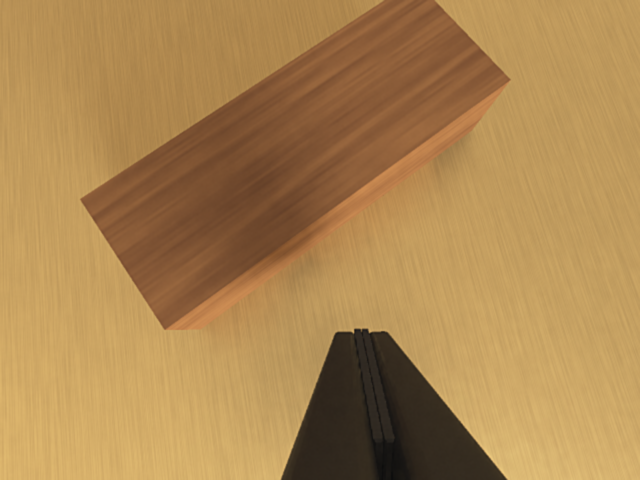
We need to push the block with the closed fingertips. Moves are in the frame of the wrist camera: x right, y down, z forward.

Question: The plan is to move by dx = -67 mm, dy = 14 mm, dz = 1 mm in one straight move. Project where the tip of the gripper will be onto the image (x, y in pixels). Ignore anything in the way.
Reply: (96, 405)

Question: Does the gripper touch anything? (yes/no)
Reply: no
